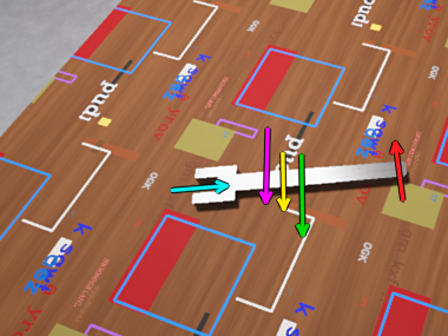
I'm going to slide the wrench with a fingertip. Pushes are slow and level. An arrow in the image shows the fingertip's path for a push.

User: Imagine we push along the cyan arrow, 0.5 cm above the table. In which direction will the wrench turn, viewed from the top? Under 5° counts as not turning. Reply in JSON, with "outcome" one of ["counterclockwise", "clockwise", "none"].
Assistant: {"outcome": "none"}
